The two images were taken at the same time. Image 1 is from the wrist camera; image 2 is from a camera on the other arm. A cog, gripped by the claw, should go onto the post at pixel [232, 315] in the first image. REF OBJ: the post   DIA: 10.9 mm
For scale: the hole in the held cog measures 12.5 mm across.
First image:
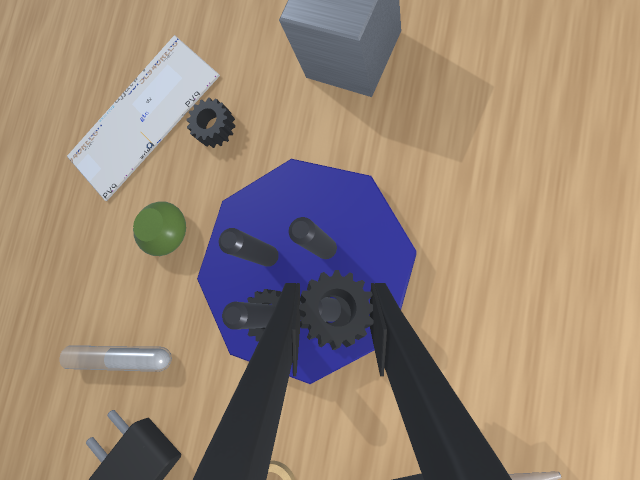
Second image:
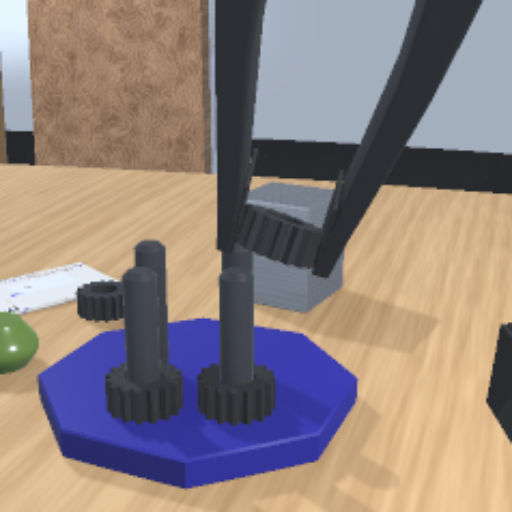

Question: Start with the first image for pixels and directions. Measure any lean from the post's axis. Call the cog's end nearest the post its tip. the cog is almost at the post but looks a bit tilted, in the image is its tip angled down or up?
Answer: its tip is angled down.
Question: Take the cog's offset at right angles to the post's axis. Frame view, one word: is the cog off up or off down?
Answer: up
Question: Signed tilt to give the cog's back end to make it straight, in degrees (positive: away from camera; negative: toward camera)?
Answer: +18°
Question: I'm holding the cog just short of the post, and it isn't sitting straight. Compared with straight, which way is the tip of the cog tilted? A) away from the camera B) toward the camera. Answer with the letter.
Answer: A
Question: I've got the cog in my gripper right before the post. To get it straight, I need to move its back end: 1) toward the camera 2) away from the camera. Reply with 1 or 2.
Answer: 2
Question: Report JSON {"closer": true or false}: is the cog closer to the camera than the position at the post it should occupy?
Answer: {"closer": true}
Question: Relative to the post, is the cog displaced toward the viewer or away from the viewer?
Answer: Toward the viewer
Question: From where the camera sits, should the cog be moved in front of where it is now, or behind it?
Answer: behind
